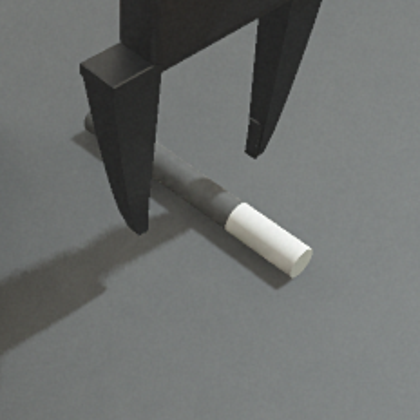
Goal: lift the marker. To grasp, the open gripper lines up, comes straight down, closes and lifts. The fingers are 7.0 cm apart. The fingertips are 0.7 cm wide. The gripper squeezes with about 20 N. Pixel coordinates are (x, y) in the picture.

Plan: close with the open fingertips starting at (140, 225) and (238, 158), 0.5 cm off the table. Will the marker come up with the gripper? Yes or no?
Yes
